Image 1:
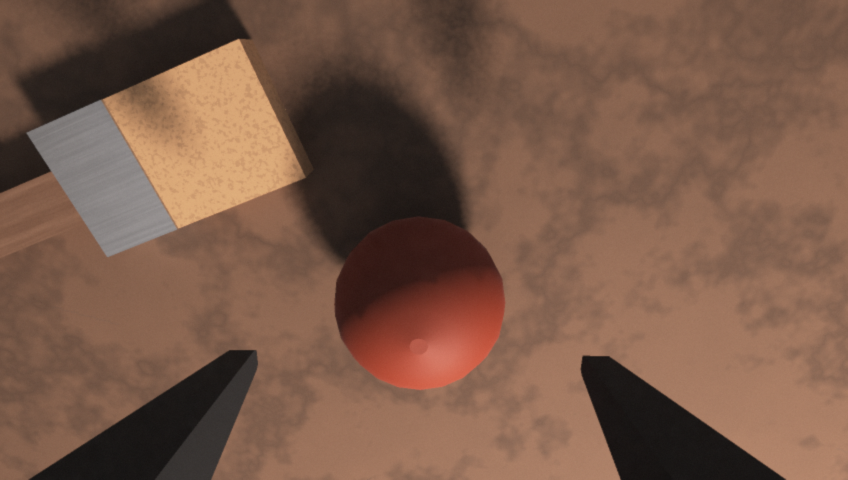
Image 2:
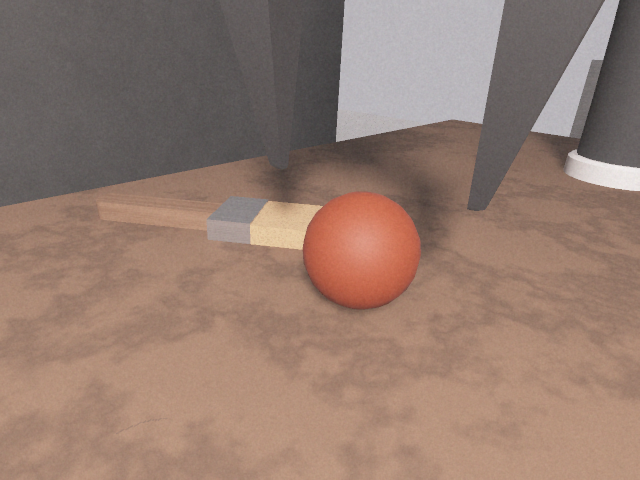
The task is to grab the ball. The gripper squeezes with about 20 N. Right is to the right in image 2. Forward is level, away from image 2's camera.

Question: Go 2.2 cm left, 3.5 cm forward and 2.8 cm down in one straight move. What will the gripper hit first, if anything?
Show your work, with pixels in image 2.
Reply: Path of the gripper's tip: (366, 186) to (312, 215)
Height above the table: 5.6 cm to 2.8 cm
After 2.8 cm, a finger hits the ball at (415, 226).
Answer: The ball
